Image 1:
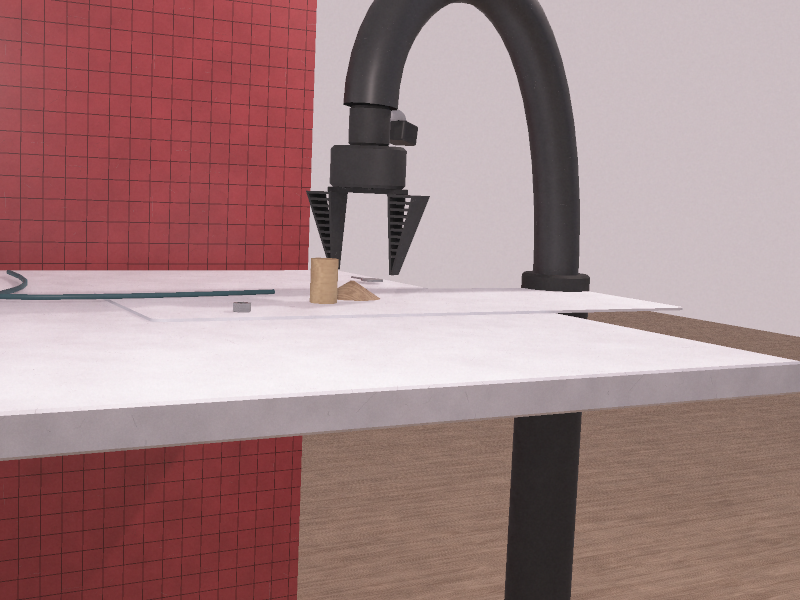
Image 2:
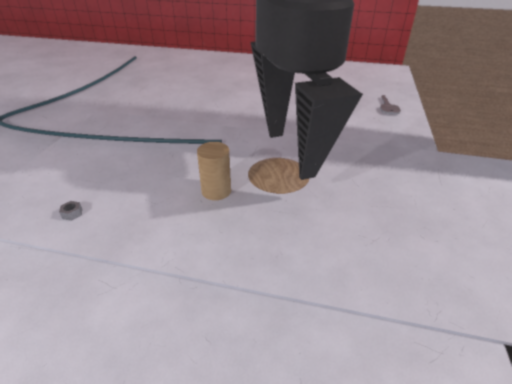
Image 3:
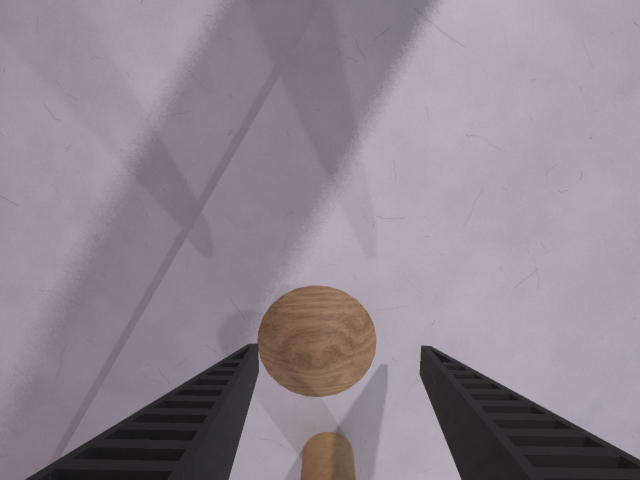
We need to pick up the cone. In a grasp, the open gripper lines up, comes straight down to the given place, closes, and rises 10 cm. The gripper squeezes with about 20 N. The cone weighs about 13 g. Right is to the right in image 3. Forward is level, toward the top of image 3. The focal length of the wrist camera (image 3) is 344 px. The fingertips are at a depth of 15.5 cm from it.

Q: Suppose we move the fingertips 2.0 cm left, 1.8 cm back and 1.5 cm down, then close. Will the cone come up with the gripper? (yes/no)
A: no

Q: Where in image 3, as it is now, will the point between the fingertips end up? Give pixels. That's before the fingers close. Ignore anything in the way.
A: (298, 377)

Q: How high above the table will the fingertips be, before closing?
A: 1.4 cm
